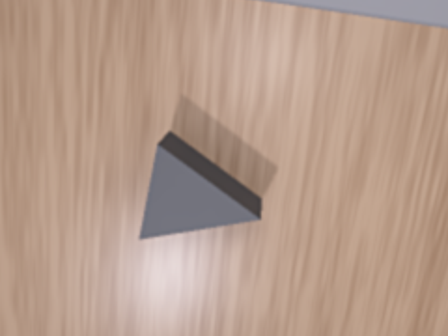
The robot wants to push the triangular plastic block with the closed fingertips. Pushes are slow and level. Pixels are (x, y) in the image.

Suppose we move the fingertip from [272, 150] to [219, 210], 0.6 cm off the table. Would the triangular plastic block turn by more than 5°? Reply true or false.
true
